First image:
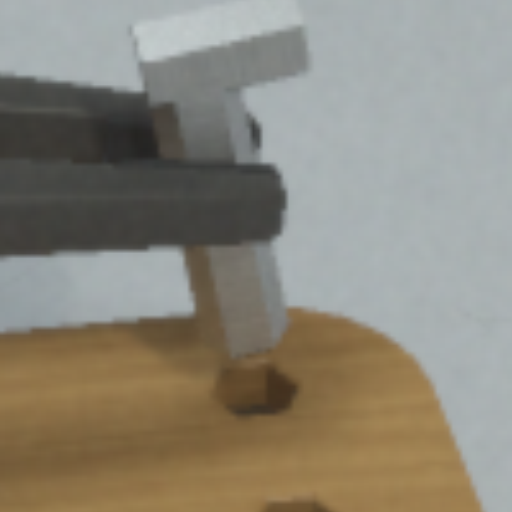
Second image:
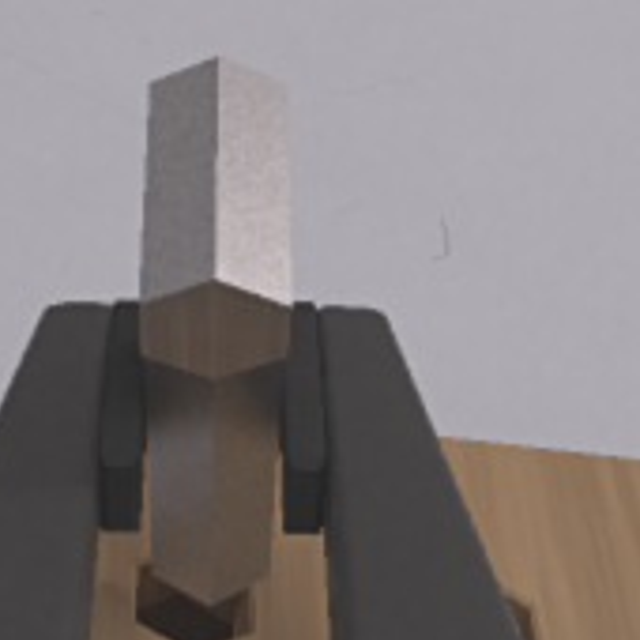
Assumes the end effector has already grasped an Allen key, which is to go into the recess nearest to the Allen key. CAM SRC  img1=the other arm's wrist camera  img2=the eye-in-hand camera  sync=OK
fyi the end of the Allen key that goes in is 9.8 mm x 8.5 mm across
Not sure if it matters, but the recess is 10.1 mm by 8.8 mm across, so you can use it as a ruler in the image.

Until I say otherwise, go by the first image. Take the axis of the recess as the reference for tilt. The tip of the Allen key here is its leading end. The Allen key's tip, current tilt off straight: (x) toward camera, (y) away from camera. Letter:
x

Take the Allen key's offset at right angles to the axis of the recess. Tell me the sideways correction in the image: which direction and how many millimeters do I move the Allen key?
Right, 1 mm

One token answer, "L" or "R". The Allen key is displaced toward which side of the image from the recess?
L

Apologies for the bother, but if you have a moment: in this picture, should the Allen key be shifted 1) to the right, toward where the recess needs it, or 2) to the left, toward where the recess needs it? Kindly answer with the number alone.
1

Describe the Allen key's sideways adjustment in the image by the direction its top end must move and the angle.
Right, 13°

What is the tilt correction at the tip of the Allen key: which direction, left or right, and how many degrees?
Left, 13°

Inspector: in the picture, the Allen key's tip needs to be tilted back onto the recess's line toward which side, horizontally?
Left
